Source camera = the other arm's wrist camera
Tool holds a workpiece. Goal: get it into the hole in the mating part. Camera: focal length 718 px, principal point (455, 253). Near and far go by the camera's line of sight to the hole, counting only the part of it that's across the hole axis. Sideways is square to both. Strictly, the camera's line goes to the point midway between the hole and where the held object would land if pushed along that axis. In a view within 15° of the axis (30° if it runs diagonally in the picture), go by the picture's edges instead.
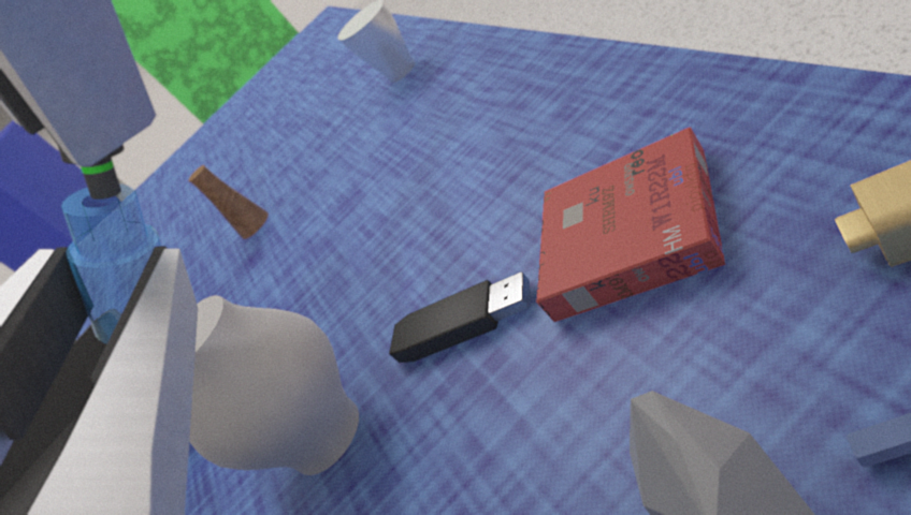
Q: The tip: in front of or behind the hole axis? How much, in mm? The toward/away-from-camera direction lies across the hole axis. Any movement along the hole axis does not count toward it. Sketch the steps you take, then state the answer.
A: Tip at (106, 194), hole at (99, 199)
Gap along the axis ≈ 0.4 mm
Pushed straight in, it lands at (107, 196)
Its miss has a component of 1.2 px away from the viewer
Scale that way ≈ 2.83 px/mm
Offset = 1.2 / 2.83 = 0.4 mm
Answer: 0.4 mm behind
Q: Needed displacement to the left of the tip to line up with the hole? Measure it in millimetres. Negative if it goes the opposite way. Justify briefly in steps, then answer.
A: Tip at (106, 194), hole at (99, 199)
Gap along the axis ≈ 0.4 mm
Pushed straight in, it lands at (107, 196)
Its miss has a component of 8.0 px to the right
Scale that way ≈ 7.15 px/mm
Offset = 8.0 / 7.15 = 1.1 mm
Answer: 1.1
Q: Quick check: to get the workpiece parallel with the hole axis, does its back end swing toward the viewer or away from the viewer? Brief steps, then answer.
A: If it were straight, the workpiece would be seen about 65° from end-on
It's seen about 72° from end-on
Its back end leans 72 - 65 = 7° away from the viewer, so its tip points toward the viewer
Answer: Toward
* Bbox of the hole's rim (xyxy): [81, 191, 117, 207]
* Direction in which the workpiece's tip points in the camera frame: [0.07, 0.89, 0.46]
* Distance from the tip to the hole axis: 1.2 mm
